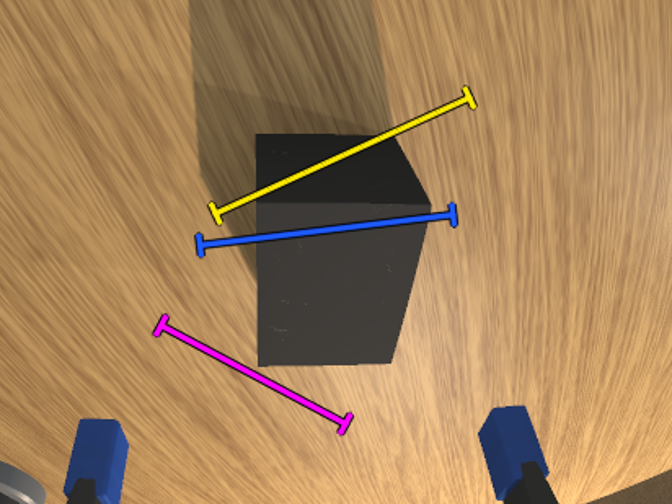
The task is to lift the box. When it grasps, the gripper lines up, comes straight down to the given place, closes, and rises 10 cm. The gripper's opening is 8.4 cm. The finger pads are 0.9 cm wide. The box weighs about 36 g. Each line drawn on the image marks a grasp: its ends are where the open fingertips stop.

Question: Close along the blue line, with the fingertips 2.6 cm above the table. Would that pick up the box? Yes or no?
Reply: Yes
